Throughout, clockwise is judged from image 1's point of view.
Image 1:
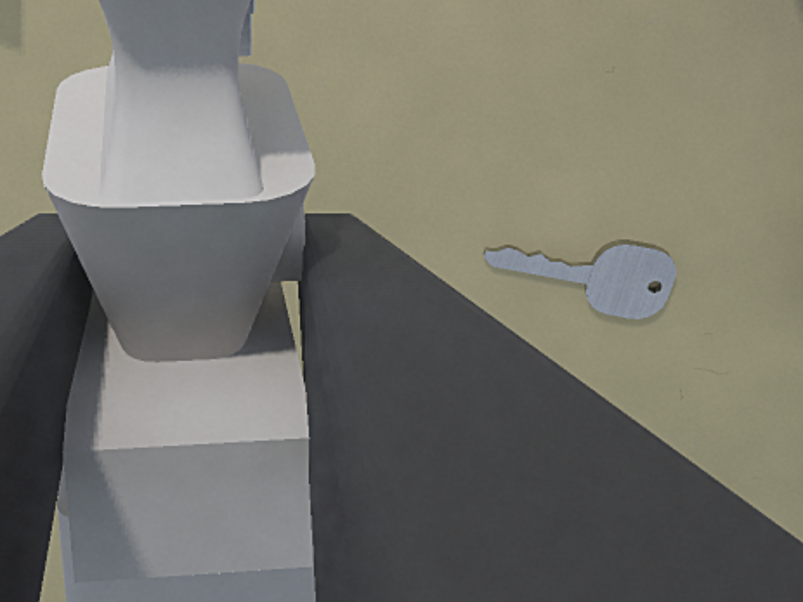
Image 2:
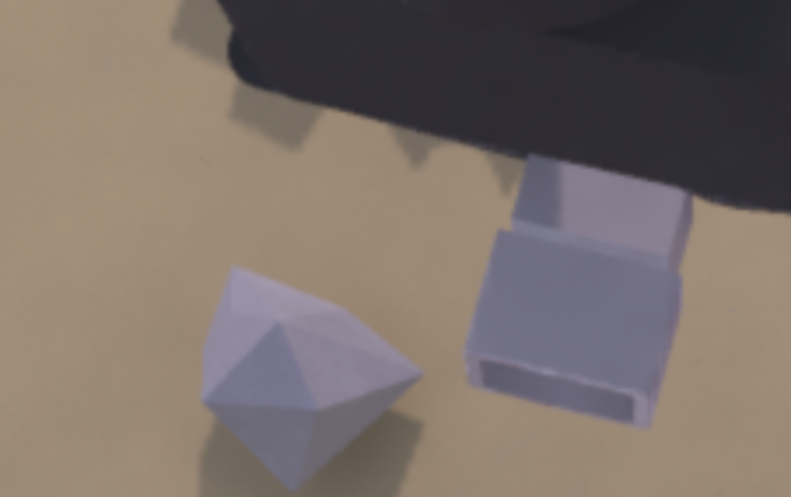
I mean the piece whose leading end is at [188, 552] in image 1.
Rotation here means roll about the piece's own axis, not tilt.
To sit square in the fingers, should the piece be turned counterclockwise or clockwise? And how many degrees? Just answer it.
clockwise, 5.2°

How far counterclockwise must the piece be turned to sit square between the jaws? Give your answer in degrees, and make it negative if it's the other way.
-5.2
